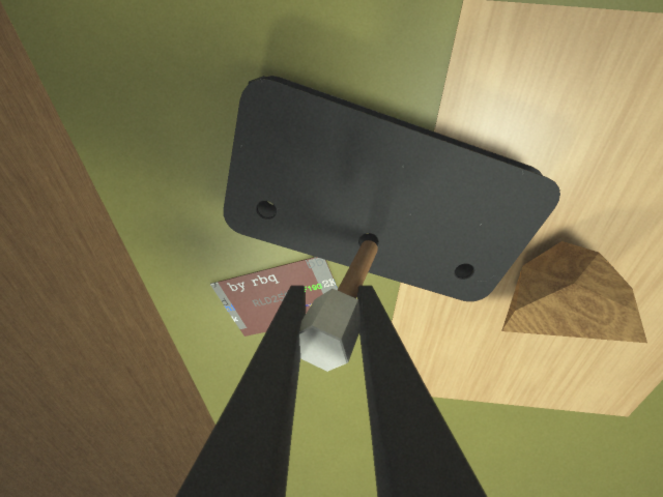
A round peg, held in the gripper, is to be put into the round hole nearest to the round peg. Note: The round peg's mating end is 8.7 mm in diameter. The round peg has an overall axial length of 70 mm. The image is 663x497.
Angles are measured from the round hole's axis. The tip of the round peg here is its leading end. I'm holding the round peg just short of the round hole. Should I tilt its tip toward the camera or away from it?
Toward the camera.
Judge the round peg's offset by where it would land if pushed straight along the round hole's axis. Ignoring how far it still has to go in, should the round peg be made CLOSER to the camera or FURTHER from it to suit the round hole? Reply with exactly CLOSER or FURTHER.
FURTHER
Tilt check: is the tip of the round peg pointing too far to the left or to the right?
right
